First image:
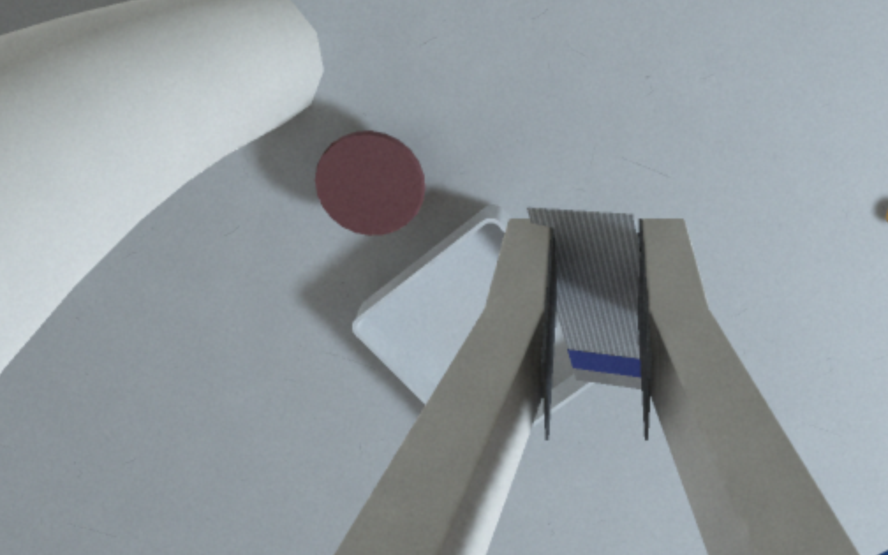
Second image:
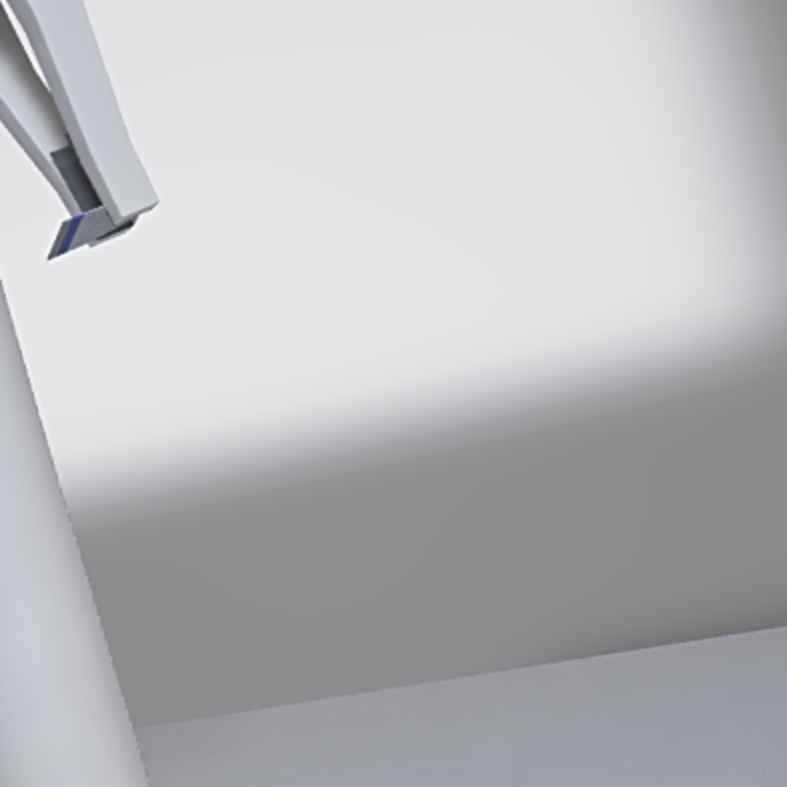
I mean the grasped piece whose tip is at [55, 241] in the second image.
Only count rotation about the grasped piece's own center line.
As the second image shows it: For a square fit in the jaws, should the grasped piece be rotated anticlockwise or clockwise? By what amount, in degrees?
19° clockwise
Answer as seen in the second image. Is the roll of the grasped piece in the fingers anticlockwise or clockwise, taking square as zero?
Anticlockwise
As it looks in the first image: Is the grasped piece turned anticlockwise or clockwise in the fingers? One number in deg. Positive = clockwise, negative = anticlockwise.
19
